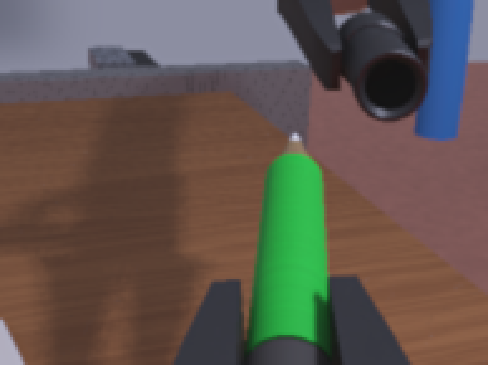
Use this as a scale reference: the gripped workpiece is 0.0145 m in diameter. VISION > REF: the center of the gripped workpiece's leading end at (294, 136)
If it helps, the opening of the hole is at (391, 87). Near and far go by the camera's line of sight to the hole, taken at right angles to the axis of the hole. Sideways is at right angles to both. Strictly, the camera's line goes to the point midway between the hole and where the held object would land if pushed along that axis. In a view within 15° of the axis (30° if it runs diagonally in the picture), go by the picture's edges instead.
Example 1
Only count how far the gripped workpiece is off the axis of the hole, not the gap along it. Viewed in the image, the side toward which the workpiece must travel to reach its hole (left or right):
Right

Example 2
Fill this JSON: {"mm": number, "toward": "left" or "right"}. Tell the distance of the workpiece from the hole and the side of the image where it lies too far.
{"mm": 30.9, "toward": "left"}

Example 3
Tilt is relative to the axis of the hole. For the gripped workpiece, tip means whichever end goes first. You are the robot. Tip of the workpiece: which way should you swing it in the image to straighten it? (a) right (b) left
b
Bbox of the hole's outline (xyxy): [365, 62, 417, 112]
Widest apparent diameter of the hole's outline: 53 px
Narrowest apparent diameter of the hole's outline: 49 px
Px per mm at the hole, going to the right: 3.5
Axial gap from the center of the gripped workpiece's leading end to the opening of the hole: 10.9 mm
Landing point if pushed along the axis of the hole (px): (293, 124)
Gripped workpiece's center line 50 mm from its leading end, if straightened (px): (304, 213)
